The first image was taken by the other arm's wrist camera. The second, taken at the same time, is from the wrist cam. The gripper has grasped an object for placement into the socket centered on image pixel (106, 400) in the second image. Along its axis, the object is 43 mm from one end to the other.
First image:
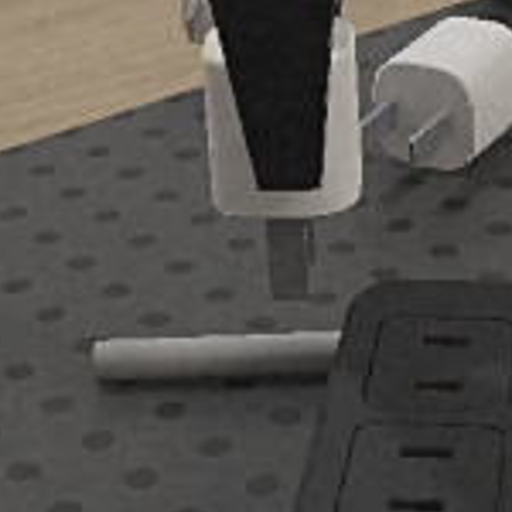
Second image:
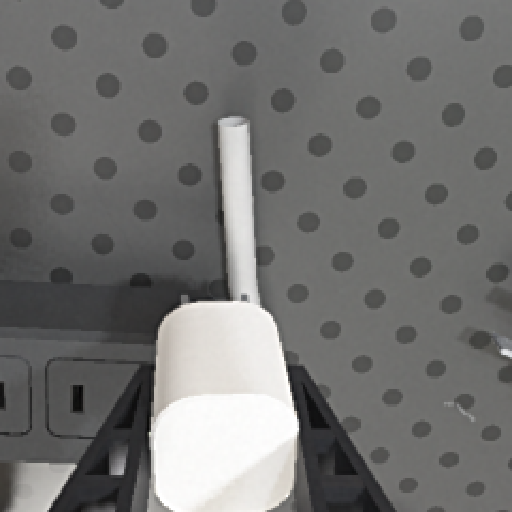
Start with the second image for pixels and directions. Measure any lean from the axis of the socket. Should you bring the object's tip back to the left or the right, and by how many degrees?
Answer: The right, 1.6°
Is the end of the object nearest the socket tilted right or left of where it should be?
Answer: left
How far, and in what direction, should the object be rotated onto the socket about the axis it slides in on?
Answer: 4.3 degrees clockwise
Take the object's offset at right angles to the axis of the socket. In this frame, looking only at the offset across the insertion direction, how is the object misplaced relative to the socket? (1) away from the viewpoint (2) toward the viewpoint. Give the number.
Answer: 2
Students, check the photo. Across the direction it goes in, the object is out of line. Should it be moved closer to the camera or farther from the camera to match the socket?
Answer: Farther
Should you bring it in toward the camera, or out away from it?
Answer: Out away from it
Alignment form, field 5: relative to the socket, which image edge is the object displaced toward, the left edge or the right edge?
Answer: Right edge
